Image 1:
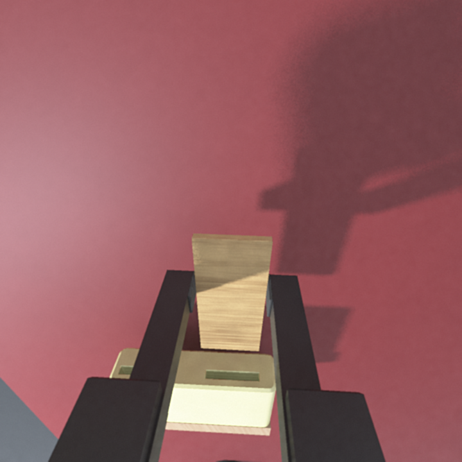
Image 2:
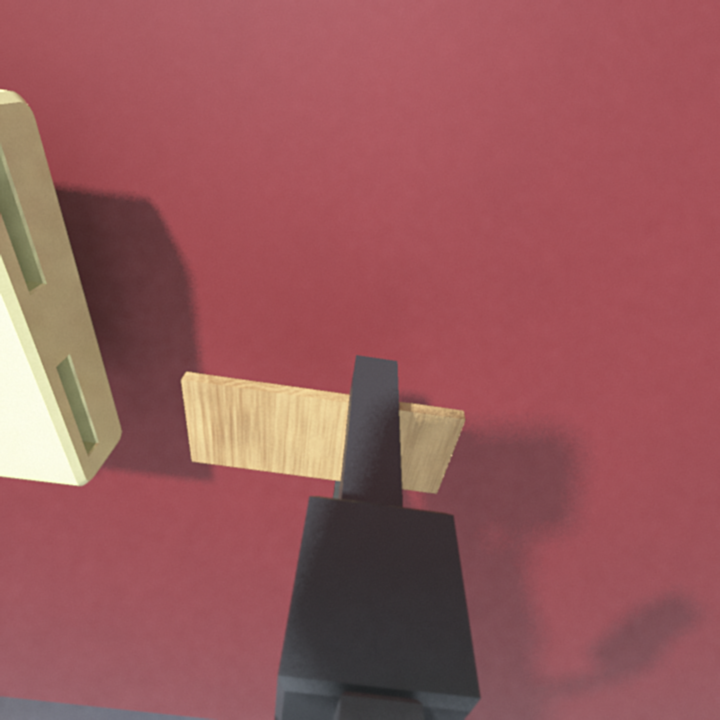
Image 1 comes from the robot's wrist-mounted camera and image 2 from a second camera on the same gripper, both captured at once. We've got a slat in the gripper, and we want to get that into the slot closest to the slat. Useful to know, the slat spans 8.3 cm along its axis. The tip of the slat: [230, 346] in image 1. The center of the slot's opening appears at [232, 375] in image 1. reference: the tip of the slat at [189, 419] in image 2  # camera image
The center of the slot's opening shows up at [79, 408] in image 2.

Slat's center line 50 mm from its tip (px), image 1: [231, 289]
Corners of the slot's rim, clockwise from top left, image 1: [206, 370], [258, 372], [259, 380], [205, 378]
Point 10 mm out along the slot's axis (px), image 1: [232, 367]
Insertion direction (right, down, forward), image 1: [0.00, 0.82, 0.58]
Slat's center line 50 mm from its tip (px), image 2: [347, 441]
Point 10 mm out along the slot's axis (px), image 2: [112, 412]
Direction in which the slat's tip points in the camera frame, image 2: [-0.99, -0.14, -0.04]
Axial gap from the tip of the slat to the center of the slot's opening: 34.1 mm
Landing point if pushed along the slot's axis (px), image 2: [78, 405]
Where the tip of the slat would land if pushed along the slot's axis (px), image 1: [230, 375]
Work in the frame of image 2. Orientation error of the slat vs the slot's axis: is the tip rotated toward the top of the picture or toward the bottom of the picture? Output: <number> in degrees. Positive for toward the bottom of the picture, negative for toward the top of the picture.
-1
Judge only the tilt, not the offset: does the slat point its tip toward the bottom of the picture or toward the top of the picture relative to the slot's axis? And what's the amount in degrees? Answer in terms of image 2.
Up, 1°
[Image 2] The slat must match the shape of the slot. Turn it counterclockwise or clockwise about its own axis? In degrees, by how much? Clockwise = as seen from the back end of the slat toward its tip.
0°
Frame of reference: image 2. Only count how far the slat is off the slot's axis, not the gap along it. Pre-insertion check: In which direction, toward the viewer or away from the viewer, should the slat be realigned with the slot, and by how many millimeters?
Away from the viewer, 1.0 mm
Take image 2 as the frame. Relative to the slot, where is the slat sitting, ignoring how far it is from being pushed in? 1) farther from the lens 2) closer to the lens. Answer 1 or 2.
2
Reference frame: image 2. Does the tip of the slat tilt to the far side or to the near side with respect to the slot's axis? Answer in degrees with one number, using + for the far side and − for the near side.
-1
